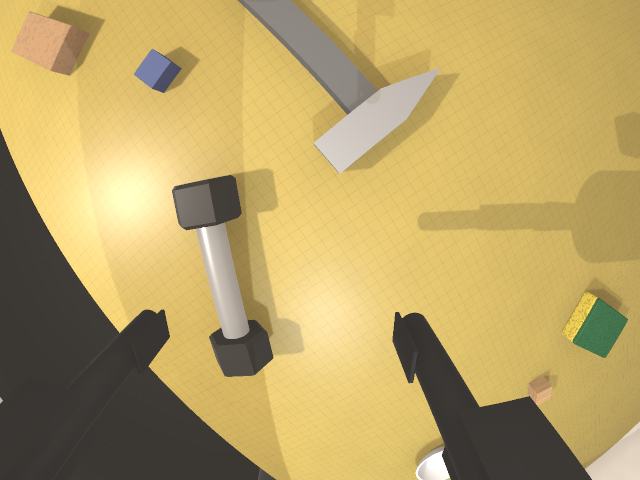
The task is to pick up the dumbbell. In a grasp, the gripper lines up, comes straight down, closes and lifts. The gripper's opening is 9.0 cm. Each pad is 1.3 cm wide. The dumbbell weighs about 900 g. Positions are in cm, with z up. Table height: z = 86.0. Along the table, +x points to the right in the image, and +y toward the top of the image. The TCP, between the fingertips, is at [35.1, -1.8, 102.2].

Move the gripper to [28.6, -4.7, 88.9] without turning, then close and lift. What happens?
It slips out of the fingers as they lift.

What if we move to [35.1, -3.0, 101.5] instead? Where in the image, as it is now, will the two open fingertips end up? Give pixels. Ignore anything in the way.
[179, 339] and [387, 343]

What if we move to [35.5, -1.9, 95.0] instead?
[224, 269] and [374, 268]

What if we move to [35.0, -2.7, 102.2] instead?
[171, 342] and [390, 346]

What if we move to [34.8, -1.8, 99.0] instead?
[188, 292] and [373, 293]

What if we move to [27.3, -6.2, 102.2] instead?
[67, 378] and [211, 406]

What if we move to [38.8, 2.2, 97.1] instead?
[270, 204] and [446, 204]

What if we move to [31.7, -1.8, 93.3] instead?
[178, 257] and [310, 257]

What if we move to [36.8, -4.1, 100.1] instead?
[226, 347] and [413, 345]
